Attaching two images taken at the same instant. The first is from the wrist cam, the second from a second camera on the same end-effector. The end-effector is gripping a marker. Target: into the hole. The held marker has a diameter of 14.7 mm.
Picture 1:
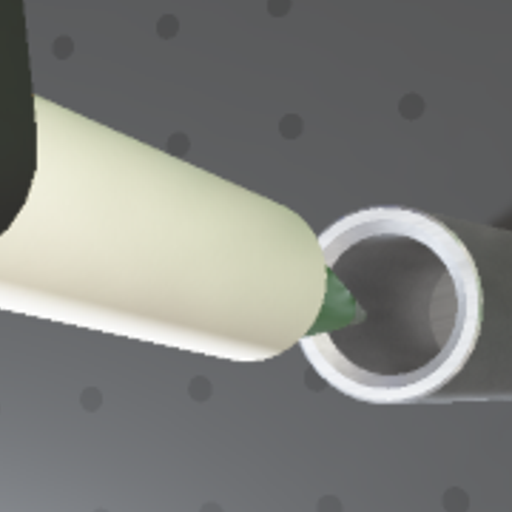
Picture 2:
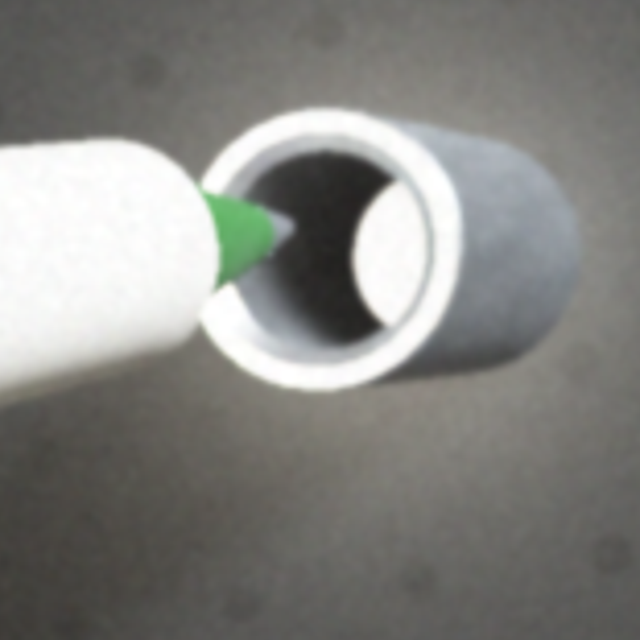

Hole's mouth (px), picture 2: (317, 250)
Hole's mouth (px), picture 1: (383, 303)
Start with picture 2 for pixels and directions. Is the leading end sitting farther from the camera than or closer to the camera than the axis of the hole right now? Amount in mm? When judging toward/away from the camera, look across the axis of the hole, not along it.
0.3 mm farther
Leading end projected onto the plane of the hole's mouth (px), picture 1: (384, 318)
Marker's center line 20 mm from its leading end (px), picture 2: (183, 245)
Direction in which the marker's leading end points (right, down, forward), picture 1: [0.46, 0.18, 0.87]
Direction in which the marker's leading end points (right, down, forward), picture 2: [0.53, -0.14, 0.84]
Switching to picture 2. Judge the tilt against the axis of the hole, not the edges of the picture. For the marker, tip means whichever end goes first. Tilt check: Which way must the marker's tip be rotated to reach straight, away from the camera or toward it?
The tip must be rotated 2° away from the camera.
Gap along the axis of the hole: 7.8 mm
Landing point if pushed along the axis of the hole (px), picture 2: (314, 230)
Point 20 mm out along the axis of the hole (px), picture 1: (315, 297)
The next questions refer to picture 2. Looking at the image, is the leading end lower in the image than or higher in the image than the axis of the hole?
Higher
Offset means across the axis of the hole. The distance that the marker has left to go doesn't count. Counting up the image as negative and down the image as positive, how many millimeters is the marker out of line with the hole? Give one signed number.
-1.5 mm
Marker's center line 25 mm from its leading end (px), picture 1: (278, 289)
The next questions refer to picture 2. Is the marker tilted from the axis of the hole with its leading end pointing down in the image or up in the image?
Up
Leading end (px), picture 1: (359, 316)
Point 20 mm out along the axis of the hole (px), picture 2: (234, 246)
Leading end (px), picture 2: (284, 228)
